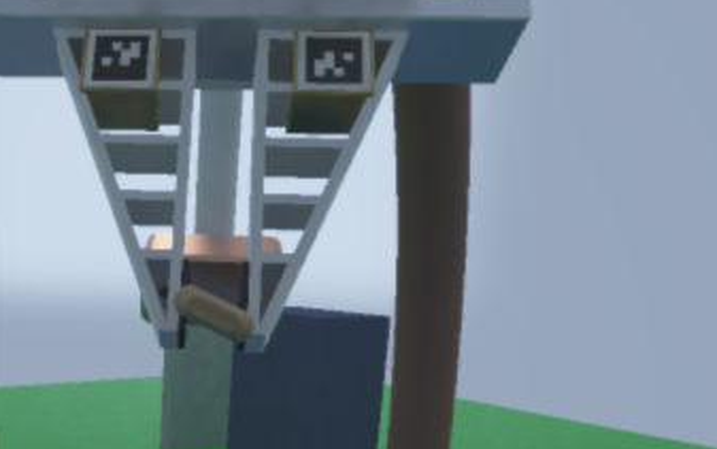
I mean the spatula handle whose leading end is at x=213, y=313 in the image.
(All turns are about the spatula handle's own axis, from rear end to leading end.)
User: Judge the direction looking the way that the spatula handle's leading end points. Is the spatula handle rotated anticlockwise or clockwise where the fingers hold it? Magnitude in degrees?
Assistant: 24° anticlockwise
